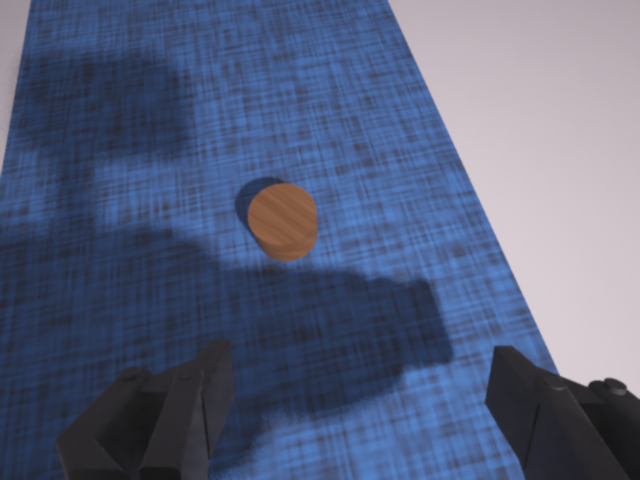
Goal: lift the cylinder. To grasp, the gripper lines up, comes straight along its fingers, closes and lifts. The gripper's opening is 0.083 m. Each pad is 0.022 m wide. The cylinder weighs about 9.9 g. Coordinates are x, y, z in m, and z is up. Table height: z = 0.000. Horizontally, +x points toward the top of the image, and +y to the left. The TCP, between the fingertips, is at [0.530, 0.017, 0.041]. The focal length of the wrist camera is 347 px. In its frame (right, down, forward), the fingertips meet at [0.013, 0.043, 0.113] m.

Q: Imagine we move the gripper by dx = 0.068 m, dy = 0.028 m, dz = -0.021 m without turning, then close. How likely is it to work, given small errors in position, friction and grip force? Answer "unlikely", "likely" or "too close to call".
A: likely

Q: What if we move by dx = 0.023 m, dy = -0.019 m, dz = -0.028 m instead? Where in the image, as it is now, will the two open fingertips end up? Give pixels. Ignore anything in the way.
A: [297, 314] and [494, 318]

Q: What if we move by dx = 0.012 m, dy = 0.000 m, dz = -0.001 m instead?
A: [236, 333] and [481, 338]

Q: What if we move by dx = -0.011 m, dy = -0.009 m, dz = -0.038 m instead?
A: [273, 402] and [475, 408]

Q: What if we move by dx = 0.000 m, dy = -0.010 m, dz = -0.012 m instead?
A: [268, 370] and [502, 376]
